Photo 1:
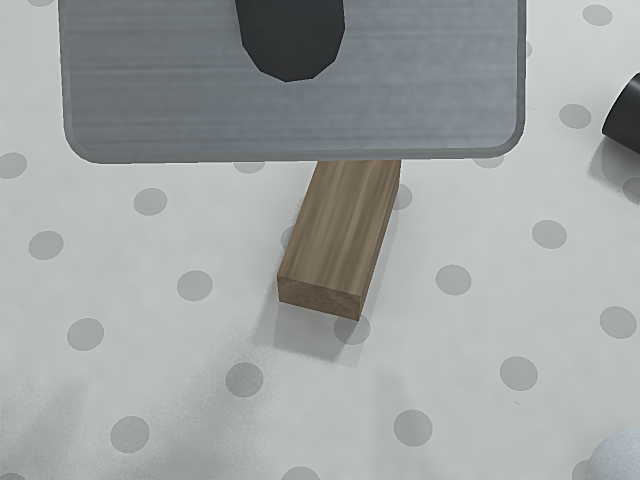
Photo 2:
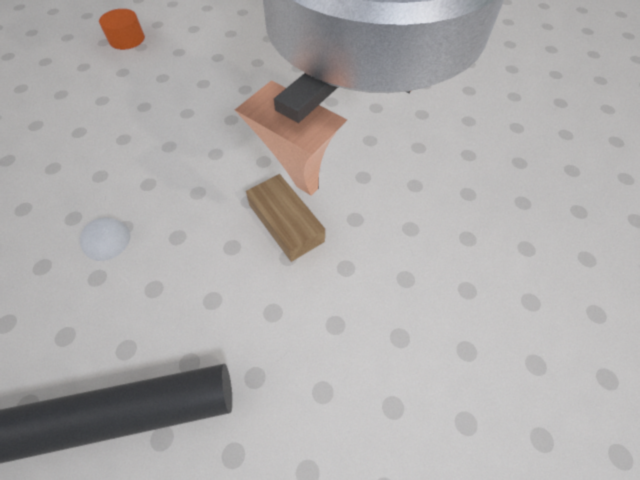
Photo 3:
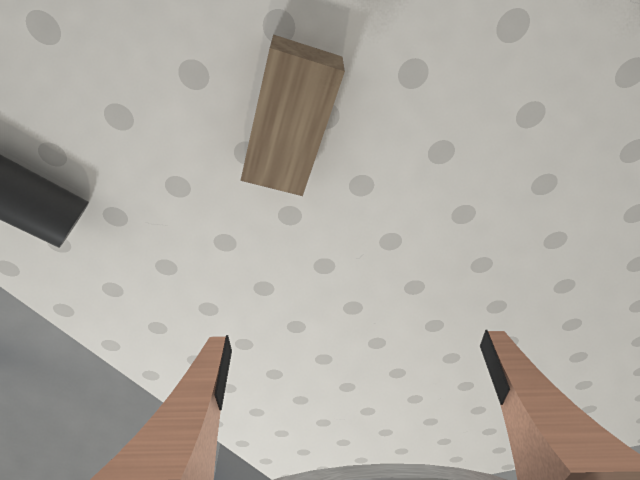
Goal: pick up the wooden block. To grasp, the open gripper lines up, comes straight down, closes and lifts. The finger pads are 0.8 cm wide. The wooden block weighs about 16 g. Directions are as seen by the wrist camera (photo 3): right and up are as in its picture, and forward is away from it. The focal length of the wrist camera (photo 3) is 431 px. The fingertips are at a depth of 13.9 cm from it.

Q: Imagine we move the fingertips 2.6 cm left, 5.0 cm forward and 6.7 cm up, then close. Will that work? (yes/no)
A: yes

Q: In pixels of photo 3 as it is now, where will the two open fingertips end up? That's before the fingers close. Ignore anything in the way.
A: [194, 162] and [380, 158]

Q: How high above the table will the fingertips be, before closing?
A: 0.9 cm

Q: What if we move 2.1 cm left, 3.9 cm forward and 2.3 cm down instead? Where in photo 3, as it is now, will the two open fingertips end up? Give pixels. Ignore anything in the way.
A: [199, 376] and [396, 372]

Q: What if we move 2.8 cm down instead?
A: [230, 429] and [482, 424]
